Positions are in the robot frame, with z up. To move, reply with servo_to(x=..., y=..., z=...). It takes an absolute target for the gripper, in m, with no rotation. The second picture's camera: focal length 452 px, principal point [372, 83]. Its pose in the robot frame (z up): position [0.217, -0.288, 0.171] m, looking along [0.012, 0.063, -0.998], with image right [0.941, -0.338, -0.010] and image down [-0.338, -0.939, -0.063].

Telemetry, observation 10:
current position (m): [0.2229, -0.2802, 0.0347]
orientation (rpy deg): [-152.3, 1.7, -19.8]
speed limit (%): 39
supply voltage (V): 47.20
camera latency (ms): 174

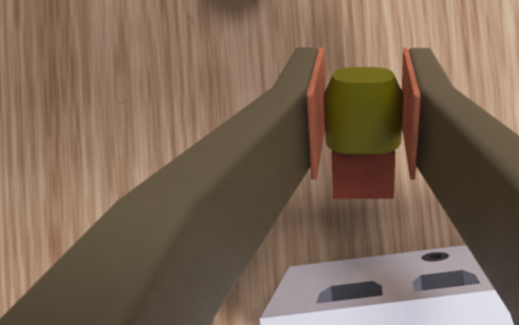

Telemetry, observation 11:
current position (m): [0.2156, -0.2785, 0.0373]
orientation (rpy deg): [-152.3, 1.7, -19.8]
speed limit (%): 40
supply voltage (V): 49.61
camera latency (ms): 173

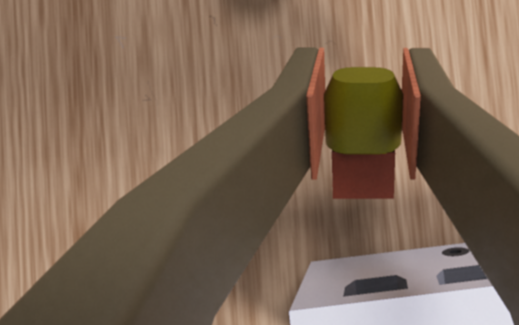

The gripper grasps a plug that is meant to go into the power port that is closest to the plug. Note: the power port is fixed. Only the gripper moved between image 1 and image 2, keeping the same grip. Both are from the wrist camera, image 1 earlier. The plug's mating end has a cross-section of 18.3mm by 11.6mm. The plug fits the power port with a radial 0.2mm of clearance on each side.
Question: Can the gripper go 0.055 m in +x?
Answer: servo_to(x=0.2706, y=-0.2785, z=0.0373)
